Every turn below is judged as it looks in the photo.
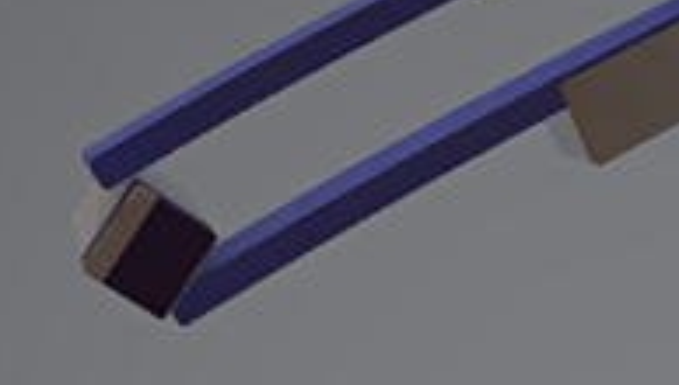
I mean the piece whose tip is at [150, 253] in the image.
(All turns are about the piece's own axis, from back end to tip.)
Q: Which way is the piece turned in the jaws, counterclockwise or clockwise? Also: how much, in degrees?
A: 27 degrees counterclockwise
